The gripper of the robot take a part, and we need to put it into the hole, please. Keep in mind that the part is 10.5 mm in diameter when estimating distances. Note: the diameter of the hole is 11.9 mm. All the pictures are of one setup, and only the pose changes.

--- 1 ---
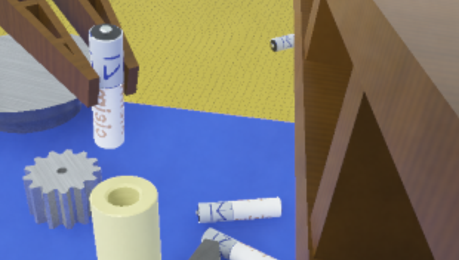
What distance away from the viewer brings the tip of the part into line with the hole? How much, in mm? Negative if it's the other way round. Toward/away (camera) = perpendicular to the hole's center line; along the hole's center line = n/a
-6.2

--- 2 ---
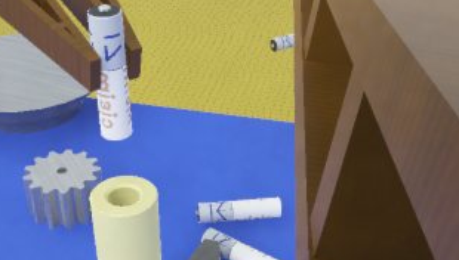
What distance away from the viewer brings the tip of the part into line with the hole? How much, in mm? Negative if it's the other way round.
-0.6

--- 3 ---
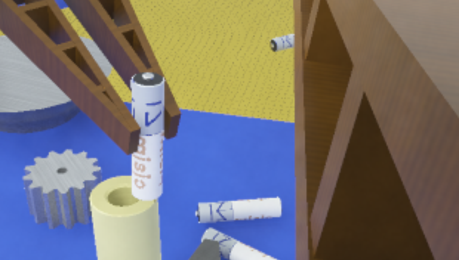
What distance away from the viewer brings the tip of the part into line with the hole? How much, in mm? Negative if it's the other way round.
8.4

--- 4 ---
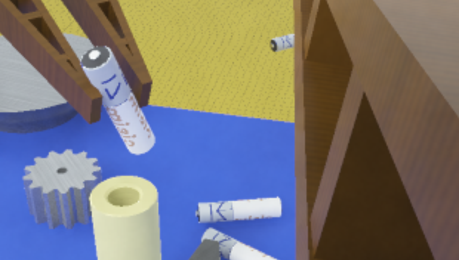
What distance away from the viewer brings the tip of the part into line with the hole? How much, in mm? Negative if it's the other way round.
-9.5

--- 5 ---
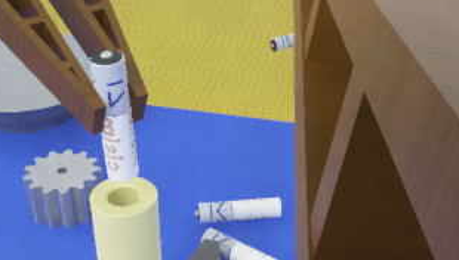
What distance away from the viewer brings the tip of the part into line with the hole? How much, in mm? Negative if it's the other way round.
8.8

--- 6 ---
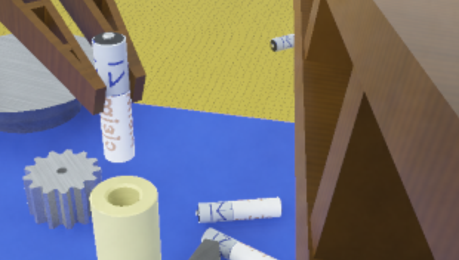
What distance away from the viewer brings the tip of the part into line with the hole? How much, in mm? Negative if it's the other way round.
0.0

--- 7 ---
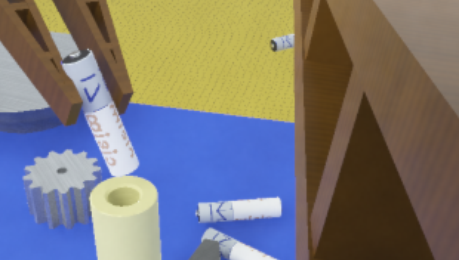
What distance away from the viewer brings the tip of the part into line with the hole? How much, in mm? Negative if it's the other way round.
1.6

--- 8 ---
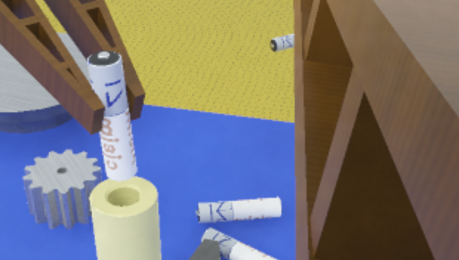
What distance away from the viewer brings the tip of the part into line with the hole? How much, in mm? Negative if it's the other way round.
6.1
